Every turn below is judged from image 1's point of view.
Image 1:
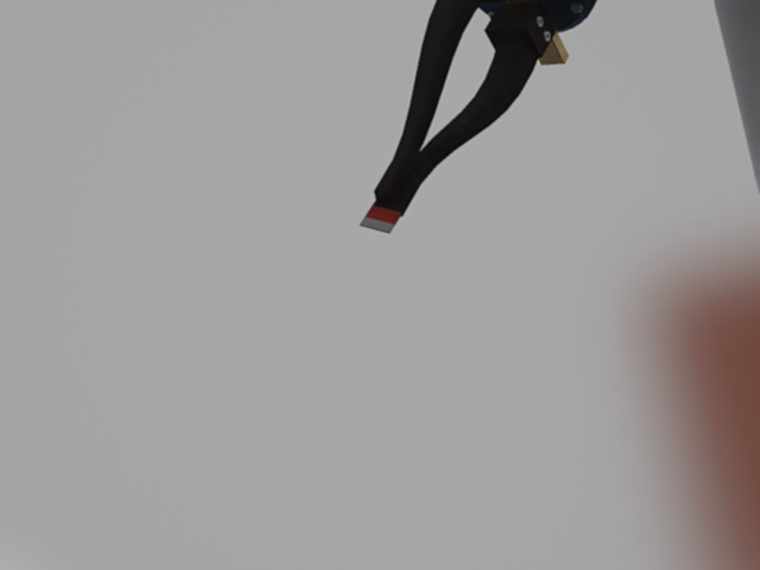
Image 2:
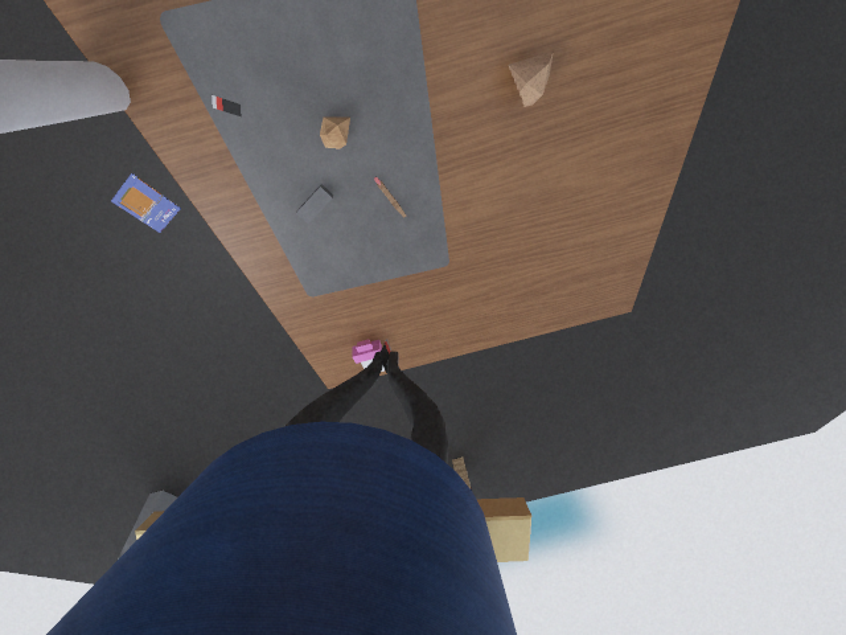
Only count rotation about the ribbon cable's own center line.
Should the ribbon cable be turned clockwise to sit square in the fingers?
no
